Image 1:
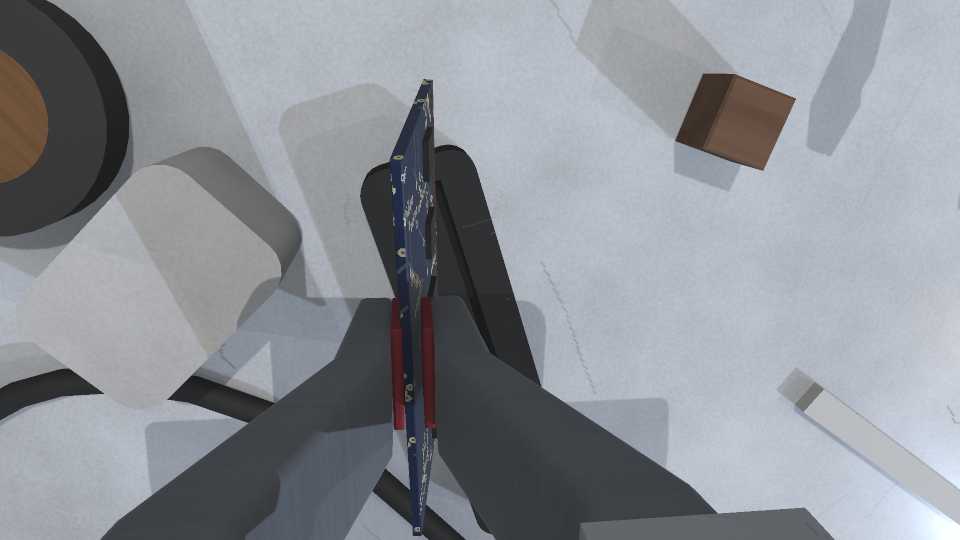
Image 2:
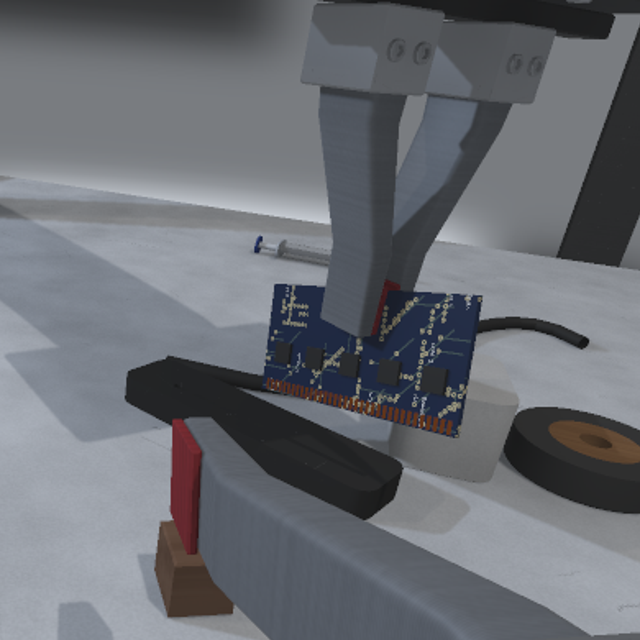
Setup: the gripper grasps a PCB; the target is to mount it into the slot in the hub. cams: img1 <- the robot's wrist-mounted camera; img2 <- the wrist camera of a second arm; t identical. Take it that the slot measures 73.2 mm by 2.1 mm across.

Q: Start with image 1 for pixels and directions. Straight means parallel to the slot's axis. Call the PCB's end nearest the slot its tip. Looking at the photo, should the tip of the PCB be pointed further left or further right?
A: It should be pointed further left.

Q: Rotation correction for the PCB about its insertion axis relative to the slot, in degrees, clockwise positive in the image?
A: -17

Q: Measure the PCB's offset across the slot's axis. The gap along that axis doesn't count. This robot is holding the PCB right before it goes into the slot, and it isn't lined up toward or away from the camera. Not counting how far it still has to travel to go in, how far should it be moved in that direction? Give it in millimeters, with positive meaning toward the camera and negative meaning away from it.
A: -23.2 mm

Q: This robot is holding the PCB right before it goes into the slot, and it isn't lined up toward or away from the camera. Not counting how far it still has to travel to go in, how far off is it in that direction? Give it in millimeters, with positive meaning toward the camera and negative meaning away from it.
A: +23.2 mm

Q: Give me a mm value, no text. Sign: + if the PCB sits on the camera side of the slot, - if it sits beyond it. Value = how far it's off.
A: 23.2

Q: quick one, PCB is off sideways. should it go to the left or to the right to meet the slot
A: to the right

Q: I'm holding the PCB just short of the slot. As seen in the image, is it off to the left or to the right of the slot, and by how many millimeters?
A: To the left, 7.1 mm

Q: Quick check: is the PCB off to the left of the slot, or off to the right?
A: It's off to the left.

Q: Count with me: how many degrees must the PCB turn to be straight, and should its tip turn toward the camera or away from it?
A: 13 degrees, away from the camera.

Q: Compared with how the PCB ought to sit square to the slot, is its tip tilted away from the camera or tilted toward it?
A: Toward it
